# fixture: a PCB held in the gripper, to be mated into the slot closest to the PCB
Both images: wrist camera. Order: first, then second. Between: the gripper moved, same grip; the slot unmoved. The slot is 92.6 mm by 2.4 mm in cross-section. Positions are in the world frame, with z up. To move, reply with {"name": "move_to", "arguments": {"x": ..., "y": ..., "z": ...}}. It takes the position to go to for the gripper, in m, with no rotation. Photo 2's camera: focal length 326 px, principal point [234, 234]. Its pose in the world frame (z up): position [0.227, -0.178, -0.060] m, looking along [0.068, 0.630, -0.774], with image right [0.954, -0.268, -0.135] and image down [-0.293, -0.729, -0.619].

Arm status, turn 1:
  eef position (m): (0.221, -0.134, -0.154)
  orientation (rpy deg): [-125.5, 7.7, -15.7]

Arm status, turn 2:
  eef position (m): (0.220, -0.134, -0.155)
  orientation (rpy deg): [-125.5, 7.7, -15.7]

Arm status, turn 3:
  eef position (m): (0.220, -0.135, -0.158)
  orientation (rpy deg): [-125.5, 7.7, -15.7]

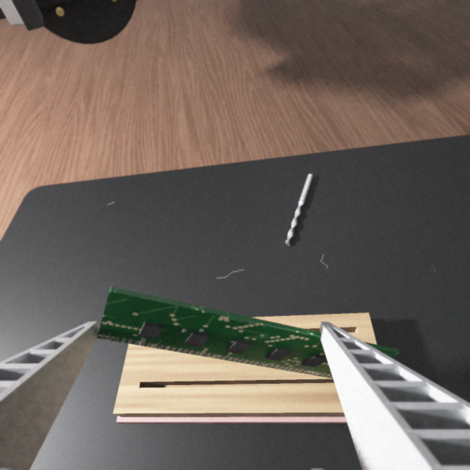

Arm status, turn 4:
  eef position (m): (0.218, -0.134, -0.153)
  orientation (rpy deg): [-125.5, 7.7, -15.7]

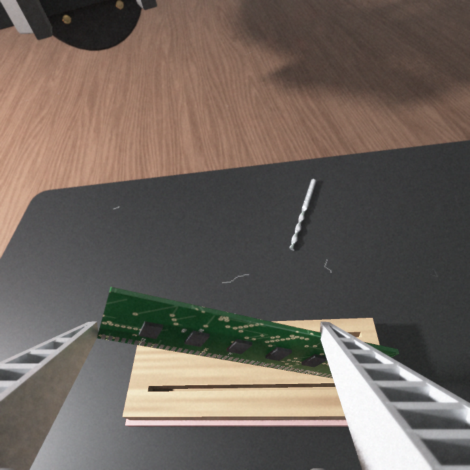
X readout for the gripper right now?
0.218 m
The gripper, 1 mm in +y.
{"name": "move_to", "arguments": {"x": 0.218, "y": -0.133, "z": -0.153}}
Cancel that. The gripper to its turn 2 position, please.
{"name": "move_to", "arguments": {"x": 0.220, "y": -0.134, "z": -0.155}}
